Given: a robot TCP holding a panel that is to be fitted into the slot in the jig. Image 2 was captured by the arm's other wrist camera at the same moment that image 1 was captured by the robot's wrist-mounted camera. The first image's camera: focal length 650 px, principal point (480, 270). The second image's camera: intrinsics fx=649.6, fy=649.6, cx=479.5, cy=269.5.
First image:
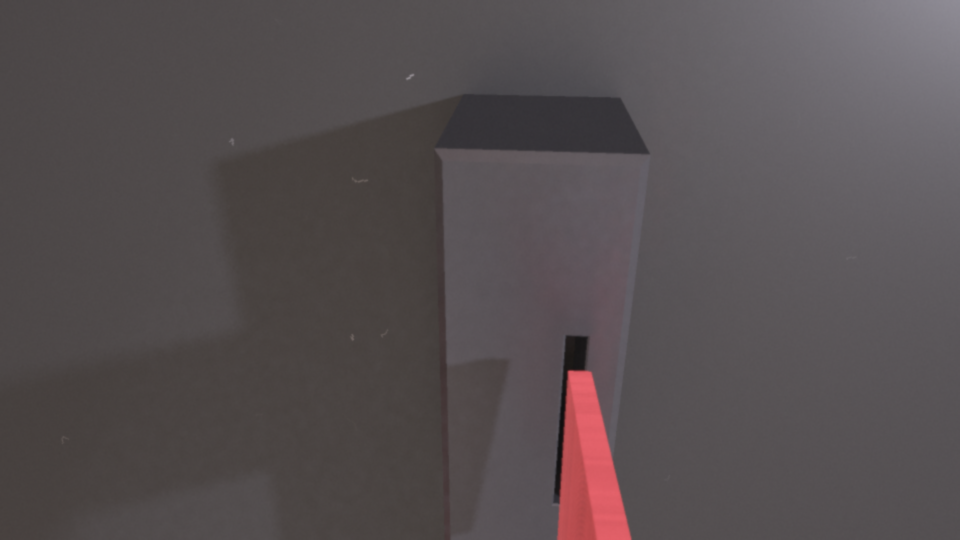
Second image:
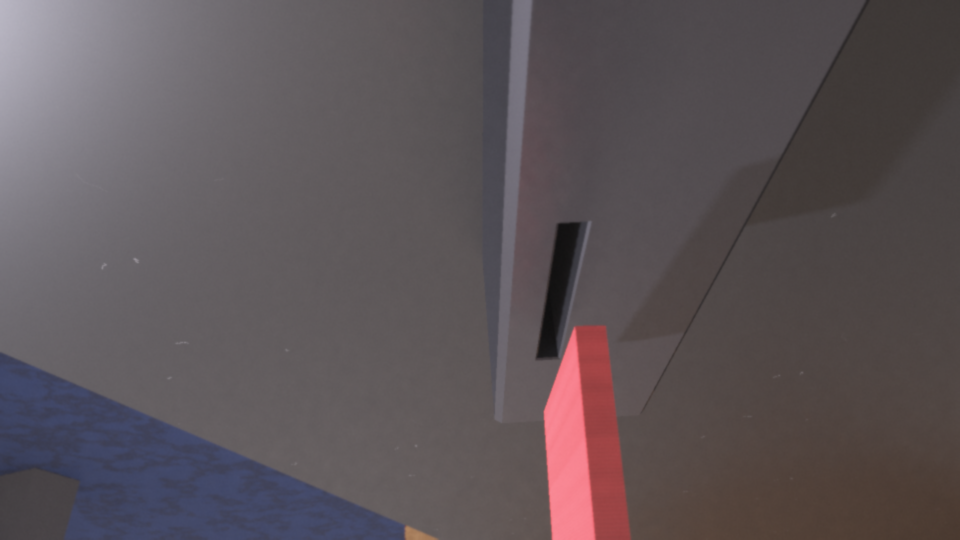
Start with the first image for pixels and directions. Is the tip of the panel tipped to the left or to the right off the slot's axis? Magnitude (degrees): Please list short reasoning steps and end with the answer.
Tip at (572, 474)
10 mm back along its center line: (576, 505)
If it were straight, that would be at (574, 510)
The difference has a component of 2.5 px to the right
At about 5.05 px/mm, that's 2.5 / 5.05 = 0.5 mm
Its rear end leans asin(0.5 / 10) = 3° that way, so its tip points to the left
Final answer: 3° left

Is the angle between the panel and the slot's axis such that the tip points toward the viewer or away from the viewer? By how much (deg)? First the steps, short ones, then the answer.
Tip at (572, 474)
10 mm back along its center line: (576, 505)
If it were straight, that would be at (574, 510)
The difference has a component of 4.4 px toward the viewer
At about 3.7 px/mm, that's 4.4 / 3.7 = 1.2 mm
Its rear end leans asin(1.2 / 10) = 7° that way, so its tip points away from the viewer
Final answer: 7° away

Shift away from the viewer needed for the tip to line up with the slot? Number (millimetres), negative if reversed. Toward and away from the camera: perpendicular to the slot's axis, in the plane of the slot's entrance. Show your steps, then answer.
The first image: tip at (572, 474), slot at (569, 427)
The second image: tip at (569, 375), slot at (558, 302)
Let g be the gap along the axis, d the offset away from the first image's camera, and s the offset to the right in the first image
s ≈ 0.1 mm
In the first image it looks 9.8 mm out along the axis: 0.64 g + 0.77 d = 9.8
In the second image it looks 13.4 mm out along the axis: 0.87 g - 0.5 d - 0.03 s = 13.4
Solving: g = 15.4 mm, d = -0.1 mm
Final answer: 0.1

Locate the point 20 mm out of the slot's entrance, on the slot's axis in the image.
(572, 490)

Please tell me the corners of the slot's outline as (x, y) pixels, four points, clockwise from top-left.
(565, 336), (588, 337), (572, 506), (553, 504)

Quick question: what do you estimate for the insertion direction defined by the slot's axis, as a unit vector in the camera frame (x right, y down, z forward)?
[0.09, -0.44, 0.89]

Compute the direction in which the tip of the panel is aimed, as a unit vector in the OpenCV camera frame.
[0.05, -0.33, 0.94]

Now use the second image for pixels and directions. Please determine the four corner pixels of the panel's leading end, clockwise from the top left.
(574, 325), (605, 324), (565, 410), (544, 410)

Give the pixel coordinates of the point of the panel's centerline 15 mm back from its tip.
(576, 460)

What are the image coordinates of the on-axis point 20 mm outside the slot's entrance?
(572, 399)

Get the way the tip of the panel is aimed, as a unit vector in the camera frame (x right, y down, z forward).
[-0.02, -0.89, 0.45]

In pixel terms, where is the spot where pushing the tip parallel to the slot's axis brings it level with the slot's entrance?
(558, 302)

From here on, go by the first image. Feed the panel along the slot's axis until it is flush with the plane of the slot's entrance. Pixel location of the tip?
(569, 427)

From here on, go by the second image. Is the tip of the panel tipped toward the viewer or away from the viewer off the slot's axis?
toward
